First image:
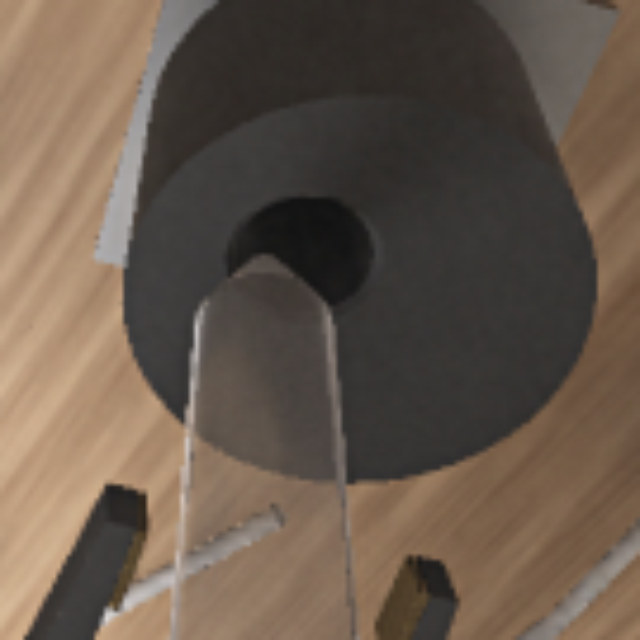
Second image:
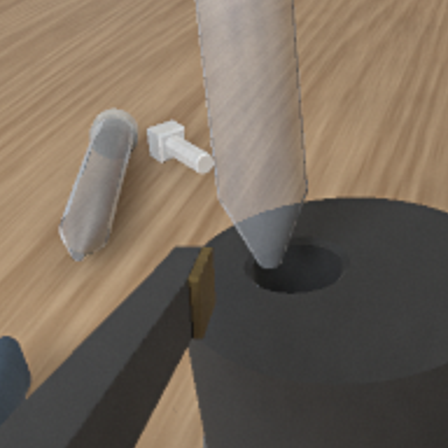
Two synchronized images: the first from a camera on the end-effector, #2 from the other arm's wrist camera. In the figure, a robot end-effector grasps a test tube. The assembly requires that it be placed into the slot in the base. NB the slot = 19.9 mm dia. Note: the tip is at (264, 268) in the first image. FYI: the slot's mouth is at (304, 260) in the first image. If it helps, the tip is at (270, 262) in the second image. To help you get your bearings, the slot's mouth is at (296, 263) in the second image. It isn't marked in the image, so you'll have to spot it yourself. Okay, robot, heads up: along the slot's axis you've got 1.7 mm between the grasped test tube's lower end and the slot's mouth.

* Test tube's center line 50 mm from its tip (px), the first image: (264, 501)
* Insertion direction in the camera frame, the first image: [0.00, -0.54, 0.84]
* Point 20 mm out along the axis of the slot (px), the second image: (290, 178)
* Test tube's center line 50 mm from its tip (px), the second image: (247, 27)
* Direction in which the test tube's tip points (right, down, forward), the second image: [0.05, 0.91, 0.40]
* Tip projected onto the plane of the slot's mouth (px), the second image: (271, 269)
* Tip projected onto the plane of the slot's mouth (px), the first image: (264, 261)
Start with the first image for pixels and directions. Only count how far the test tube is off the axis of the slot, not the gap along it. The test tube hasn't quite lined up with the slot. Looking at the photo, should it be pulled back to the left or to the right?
It should be pulled back to the right.
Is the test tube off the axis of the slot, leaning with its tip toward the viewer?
No
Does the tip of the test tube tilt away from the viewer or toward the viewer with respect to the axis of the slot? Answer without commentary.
Away
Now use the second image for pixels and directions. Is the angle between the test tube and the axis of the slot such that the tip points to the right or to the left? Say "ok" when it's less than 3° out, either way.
ok
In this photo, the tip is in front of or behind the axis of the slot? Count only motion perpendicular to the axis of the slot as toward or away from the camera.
In front
